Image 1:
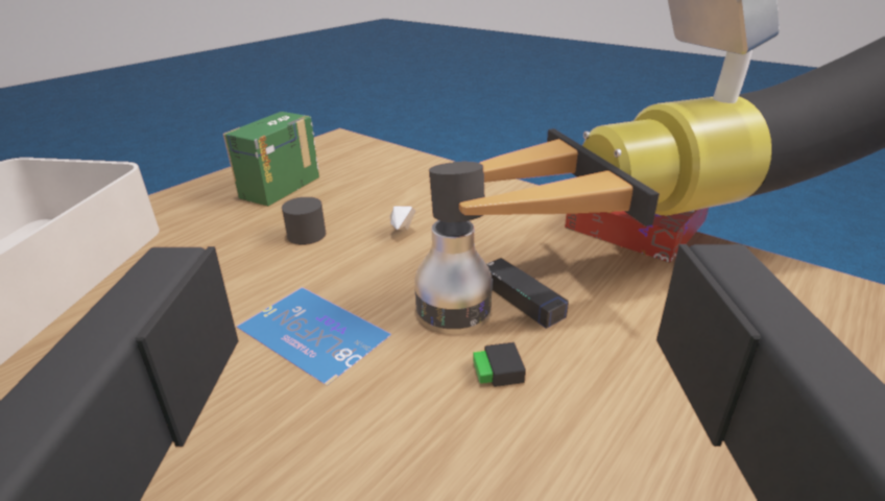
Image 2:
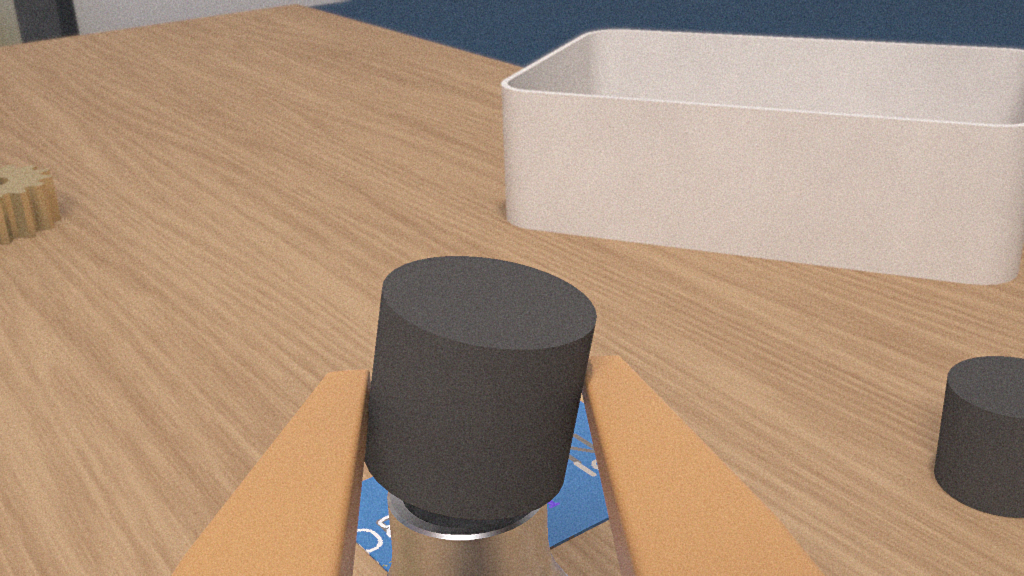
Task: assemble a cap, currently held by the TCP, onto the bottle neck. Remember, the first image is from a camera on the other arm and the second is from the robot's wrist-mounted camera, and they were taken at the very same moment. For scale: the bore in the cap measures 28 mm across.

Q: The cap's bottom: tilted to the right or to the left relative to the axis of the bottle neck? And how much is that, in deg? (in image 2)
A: Left, 10.7 degrees
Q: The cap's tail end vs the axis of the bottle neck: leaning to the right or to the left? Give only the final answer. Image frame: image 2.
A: Right
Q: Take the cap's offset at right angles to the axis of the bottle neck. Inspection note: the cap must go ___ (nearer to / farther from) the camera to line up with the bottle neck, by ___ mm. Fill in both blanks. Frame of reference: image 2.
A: Farther from, 4.0 mm
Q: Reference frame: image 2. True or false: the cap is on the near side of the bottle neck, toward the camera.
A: True
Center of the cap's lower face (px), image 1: (459, 213)
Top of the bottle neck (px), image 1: (453, 226)
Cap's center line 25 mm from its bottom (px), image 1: (456, 173)
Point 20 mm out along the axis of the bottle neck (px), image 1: (452, 196)
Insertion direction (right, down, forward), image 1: [0.01, 0.85, 0.52]
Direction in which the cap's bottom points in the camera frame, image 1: [0.08, 0.93, 0.36]
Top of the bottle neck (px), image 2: (466, 488)
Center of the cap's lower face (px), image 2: (464, 460)
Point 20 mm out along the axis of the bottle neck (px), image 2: (460, 381)
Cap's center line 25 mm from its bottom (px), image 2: (487, 318)
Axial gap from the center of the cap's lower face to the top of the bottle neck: 8.0 mm
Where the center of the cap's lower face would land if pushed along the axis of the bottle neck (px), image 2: (467, 502)
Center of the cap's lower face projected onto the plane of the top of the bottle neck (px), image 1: (459, 225)
